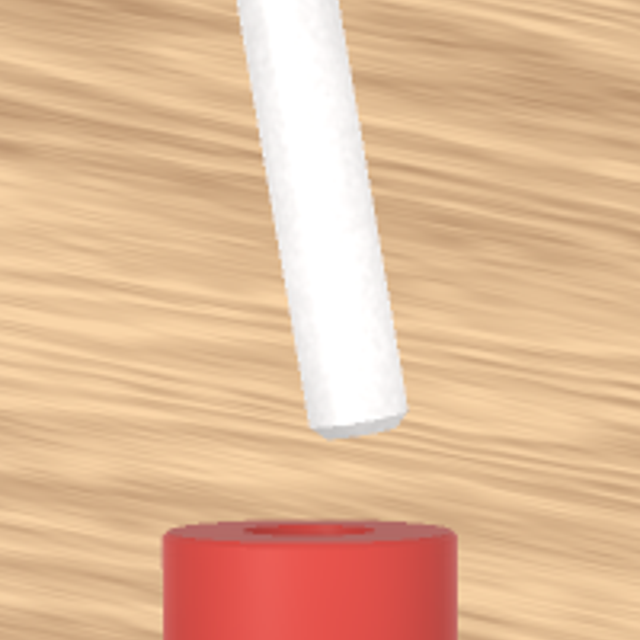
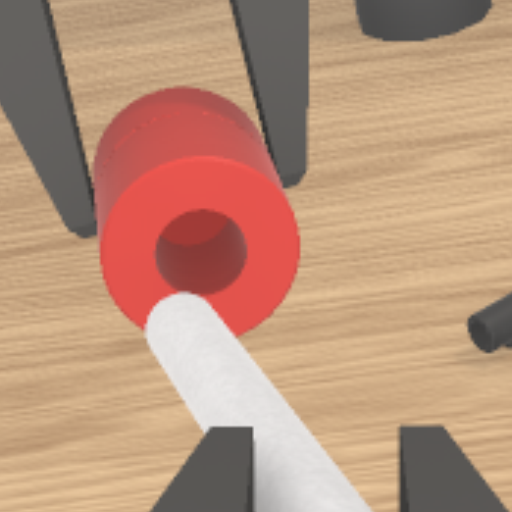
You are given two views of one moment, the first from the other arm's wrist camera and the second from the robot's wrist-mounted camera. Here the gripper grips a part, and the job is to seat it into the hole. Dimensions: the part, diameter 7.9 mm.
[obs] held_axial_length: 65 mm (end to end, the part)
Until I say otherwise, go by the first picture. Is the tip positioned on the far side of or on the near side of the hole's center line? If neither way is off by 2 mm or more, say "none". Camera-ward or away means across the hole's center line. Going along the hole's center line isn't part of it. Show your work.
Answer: The first picture: tip at [361, 433], hole at [308, 530]
The second picture: tip at [179, 324], hole at [201, 253]
Let g be the gap along the axis, d the offset away from the first picture's camera, and s the offset to the right in the first picture
s ≈ 4.1 mm
In the first picture it looks 7.7 mm out along the axis: 1.0 g + 0.08 d = 7.7
In the second picture it looks 7.0 mm out along the axis: 0.36 g + 0.93 d - 0.02 s = 7.0
Solving: g = 7.3 mm, d = 4.8 mm
Final answer: far side
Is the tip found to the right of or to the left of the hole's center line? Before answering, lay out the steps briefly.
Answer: Tip at [361, 433], hole at [308, 530]
Gap along the axis ≈ 7.3 mm
Pushed straight in, it lands at [361, 525]
Its miss has a component of 53.0 px right
Scale that way ≈ 12.82 px/mm
Offset = 53.0 / 12.82 = 4.1 mm
Final answer: right
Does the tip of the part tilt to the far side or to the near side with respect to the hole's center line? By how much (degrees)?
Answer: 2° to the far side
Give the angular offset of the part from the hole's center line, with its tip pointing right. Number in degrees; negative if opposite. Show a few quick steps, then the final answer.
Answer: Tip at [361, 433]
30 mm back along its center line: [297, 59]
If it were straight, that would be at [358, 55]
The difference has a component of 60.8 px left
At about 12.63 px/mm, that's 60.8 / 12.63 = 4.8 mm
Its rear end leans asin(4.8 / 30) = 9° that way, so its tip points right
Final answer: 9
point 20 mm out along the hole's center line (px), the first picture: [307, 270]
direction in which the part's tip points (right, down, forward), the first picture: [0.17, 0.99, 0.02]
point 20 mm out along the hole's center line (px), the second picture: [218, 323]
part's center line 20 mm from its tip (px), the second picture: [224, 389]
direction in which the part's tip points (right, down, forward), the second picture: [-0.28, -0.19, 0.94]
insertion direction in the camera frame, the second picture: [-0.13, -0.26, 0.96]
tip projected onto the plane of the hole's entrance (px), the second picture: [174, 299]
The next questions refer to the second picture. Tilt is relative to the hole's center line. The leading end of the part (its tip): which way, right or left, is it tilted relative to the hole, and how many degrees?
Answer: Left, 9°
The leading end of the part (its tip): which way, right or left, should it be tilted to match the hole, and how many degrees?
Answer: Right, 9°
